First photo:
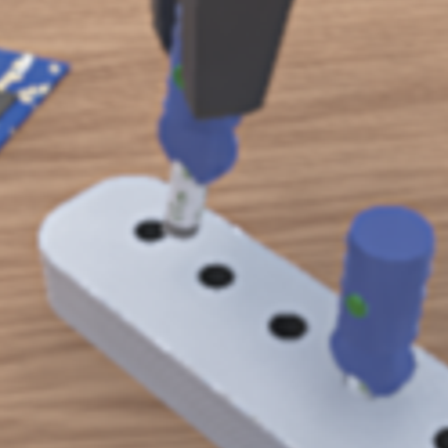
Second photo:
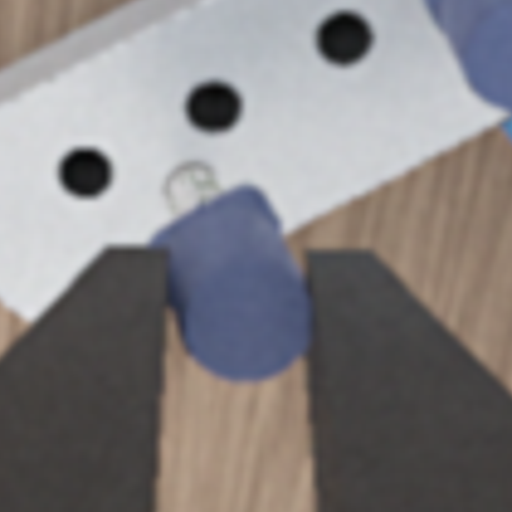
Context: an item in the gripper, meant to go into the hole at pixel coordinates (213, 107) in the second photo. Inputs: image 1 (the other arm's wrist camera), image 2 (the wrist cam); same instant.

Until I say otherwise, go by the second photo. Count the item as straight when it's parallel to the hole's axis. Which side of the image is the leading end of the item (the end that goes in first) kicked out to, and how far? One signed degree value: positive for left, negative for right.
6.2°

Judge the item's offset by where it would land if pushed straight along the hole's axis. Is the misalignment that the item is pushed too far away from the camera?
Yes

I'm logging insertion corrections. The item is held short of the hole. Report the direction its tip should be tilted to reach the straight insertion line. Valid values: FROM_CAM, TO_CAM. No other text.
TO_CAM
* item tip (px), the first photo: (180, 228)
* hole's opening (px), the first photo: (216, 276)
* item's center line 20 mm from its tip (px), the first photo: (197, 140)
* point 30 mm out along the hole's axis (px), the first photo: (218, 139)
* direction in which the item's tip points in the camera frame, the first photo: [-0.10, 0.66, 0.75]
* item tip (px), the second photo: (191, 187)
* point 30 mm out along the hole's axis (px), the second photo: (219, 210)
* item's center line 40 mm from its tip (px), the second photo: (240, 304)
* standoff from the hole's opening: 10 mm
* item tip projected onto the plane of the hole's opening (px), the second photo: (191, 152)
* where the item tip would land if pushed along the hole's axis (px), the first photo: (181, 272)
